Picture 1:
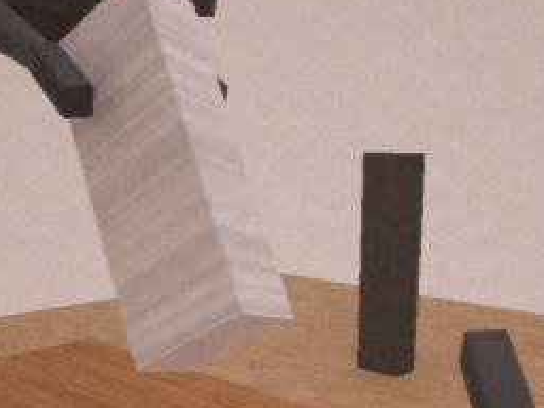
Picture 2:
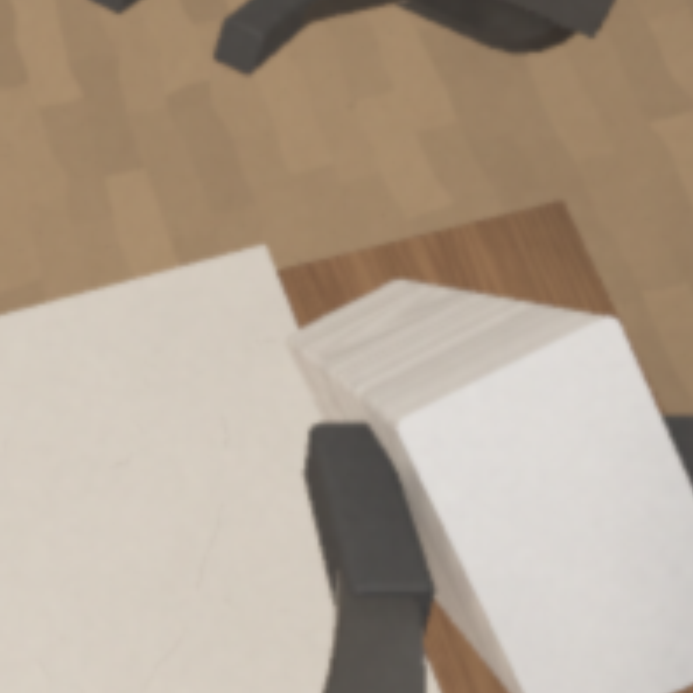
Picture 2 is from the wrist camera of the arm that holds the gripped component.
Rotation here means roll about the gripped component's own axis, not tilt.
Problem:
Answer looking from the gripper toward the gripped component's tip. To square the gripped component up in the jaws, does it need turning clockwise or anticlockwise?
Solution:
clockwise
